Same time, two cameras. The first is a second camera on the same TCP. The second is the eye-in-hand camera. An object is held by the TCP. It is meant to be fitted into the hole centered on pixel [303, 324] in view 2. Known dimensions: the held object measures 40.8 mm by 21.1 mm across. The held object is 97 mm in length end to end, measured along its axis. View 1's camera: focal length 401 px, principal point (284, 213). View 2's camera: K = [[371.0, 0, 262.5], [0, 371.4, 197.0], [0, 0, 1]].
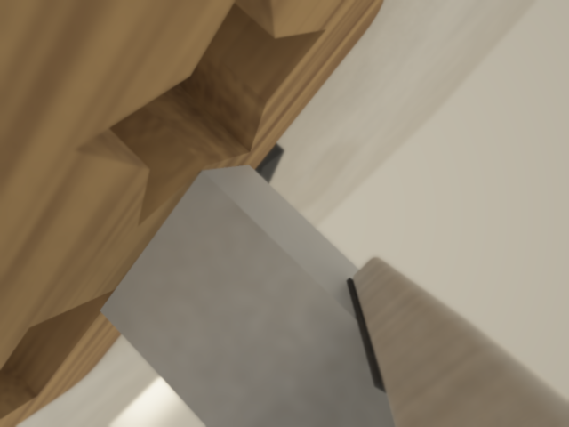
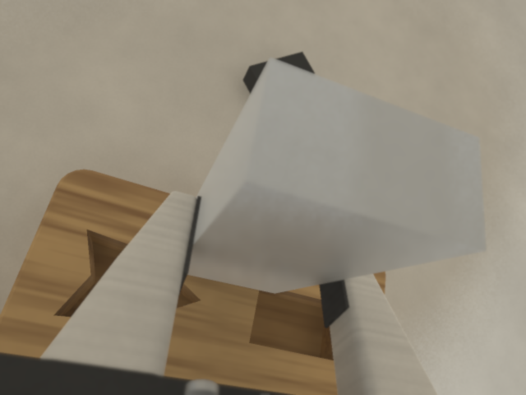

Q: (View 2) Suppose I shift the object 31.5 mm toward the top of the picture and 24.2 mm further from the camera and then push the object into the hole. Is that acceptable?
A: Not yet. That move goes the wrong way. Move the object 31.5 mm toward the bottom of the picture and 24.2 mm further from the camera. Then guide it straight in.
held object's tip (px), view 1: (176, 235)
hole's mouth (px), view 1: (34, 368)
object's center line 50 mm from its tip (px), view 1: (340, 401)
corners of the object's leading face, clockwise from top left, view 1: (202, 170), (249, 164), (159, 280), (99, 310)
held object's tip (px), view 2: (230, 255)
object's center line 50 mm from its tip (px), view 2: (275, 225)
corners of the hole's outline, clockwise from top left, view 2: (260, 284), (352, 307), (346, 363), (249, 343)
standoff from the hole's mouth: 0.3 mm
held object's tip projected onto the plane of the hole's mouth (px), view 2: (230, 255)
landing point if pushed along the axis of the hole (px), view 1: (176, 234)
